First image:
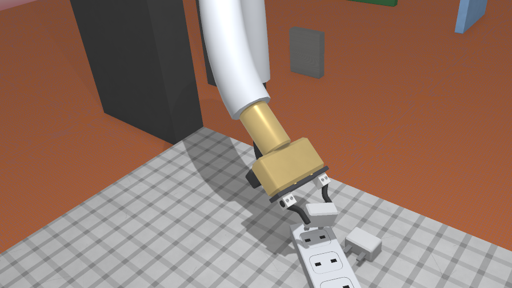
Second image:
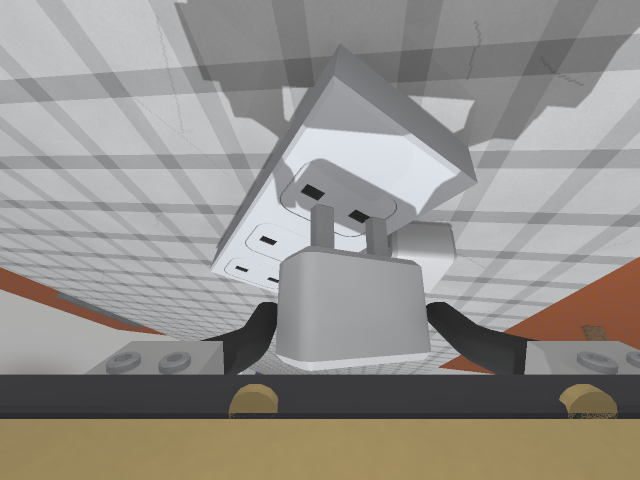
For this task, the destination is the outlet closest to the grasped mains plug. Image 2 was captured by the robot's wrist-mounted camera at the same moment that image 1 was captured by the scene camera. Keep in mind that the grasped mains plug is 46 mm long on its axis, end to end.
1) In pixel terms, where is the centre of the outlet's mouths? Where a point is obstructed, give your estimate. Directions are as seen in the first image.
[315, 238]
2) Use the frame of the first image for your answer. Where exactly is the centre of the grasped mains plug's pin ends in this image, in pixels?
[313, 229]
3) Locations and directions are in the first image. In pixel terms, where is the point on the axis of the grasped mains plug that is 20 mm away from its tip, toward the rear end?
[317, 220]
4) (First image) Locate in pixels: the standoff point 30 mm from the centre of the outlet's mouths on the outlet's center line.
[315, 223]
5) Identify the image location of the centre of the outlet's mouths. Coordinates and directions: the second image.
[336, 205]
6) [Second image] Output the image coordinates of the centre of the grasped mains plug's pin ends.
[350, 213]
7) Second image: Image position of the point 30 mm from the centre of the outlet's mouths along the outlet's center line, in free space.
[328, 275]
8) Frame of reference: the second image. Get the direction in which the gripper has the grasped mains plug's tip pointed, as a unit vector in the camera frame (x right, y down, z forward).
[0.00, -0.96, 0.29]
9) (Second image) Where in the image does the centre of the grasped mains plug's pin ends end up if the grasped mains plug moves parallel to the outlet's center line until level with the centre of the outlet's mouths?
[352, 192]
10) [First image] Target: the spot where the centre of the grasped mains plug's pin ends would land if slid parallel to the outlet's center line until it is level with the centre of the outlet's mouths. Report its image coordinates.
[313, 234]
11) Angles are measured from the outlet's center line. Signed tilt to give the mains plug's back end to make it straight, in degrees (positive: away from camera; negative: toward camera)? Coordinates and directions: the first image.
+5°
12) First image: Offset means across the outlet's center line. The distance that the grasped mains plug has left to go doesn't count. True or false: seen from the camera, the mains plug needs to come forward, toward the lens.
True
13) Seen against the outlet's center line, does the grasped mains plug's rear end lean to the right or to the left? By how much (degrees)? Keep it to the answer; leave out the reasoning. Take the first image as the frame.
16° right
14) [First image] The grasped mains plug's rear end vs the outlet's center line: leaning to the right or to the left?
right
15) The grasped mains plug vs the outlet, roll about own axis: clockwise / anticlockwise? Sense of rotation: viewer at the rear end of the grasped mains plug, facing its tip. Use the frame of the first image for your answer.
anticlockwise
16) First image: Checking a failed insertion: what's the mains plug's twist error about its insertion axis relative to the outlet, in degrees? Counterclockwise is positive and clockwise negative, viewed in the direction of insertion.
2°
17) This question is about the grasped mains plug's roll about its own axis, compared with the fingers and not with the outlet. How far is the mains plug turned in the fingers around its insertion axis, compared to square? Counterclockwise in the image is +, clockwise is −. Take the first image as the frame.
-29°
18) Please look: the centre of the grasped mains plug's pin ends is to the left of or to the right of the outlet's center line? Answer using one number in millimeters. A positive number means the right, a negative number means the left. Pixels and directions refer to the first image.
-3
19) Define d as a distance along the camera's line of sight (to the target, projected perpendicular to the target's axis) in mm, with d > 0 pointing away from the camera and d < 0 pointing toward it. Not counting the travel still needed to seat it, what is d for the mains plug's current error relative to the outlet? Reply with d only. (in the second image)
-8
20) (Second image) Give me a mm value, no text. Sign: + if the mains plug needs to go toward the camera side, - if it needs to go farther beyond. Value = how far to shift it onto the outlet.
-8
